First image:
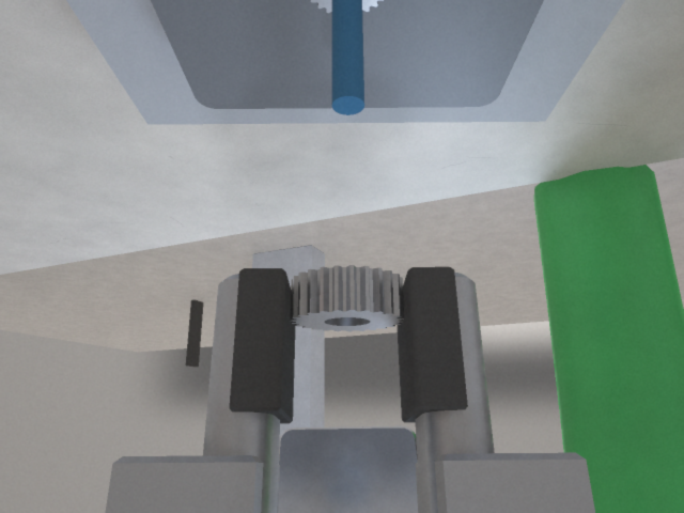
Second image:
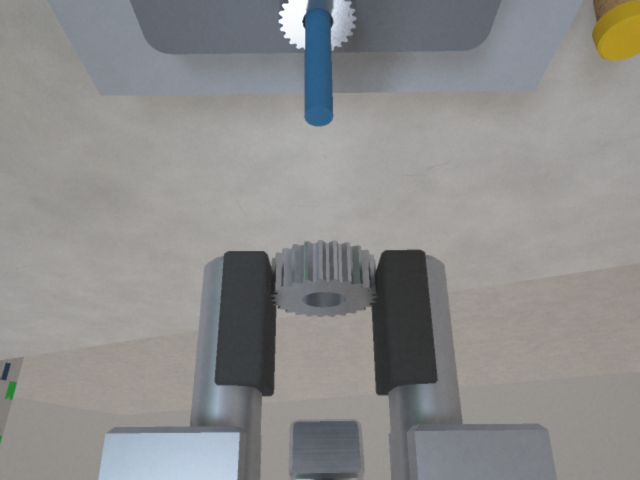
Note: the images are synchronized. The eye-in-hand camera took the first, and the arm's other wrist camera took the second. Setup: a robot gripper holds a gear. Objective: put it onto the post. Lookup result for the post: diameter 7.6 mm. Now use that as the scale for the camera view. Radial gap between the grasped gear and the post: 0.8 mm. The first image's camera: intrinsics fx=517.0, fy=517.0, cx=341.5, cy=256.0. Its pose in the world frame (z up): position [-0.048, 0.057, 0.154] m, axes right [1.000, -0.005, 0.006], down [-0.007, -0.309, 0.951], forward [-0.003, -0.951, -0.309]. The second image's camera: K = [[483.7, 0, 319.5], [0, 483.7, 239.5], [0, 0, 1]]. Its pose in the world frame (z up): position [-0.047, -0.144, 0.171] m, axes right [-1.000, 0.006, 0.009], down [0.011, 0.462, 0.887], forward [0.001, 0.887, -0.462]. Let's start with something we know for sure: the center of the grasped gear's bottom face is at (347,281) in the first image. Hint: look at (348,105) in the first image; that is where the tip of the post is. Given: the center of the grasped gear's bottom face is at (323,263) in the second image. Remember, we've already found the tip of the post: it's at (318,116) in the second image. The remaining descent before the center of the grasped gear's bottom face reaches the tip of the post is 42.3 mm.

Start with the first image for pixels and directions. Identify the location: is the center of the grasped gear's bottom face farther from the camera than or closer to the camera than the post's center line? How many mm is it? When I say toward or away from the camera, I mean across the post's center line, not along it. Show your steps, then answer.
The first image: leading end at (347,281), post at (348,105)
The second image: leading end at (323,263), post at (318,116)
Let g be the gap along the axis, d the offset away from the first image's camera, and s the offset to the right in the first image
s ≈ -0.7 mm
In the first image it looks 34.9 mm out along the axis: 0.83 g + 0.56 d = 34.9
In the second image it looks 31.6 mm out along the axis: 0.75 g - 0.67 d + 0.01 s = 31.6
Solving: g = 42.1 mm, d = -0.1 mm
So: Closer, 0.1 mm
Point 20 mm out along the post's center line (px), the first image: (349,184)
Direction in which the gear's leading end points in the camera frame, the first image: [0.00, -0.95, 0.31]
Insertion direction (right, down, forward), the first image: [-0.01, -0.95, 0.31]
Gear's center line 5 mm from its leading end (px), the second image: (323,284)
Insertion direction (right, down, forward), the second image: [-0.01, -0.89, 0.46]
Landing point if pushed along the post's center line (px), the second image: (321,117)
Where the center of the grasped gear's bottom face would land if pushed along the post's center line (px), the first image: (345,105)
